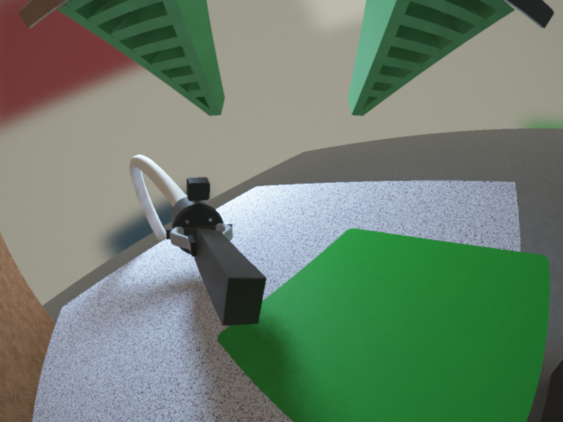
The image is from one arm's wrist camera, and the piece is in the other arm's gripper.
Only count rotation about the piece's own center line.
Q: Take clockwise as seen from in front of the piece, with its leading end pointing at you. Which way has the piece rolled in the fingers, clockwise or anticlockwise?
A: clockwise

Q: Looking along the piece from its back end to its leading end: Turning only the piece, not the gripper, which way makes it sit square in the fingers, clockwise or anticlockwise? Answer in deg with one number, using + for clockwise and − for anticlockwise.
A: +11

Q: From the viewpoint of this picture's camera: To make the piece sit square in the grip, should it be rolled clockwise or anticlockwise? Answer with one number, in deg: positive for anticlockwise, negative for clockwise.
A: +11
